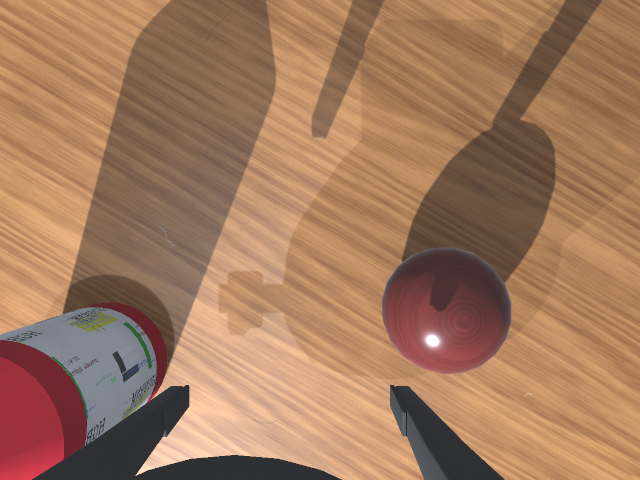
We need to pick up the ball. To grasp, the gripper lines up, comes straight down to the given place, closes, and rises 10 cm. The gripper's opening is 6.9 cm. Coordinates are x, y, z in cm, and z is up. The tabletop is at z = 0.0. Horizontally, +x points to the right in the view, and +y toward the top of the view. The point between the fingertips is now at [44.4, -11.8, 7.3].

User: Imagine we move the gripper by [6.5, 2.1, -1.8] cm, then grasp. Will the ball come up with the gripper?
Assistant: No.
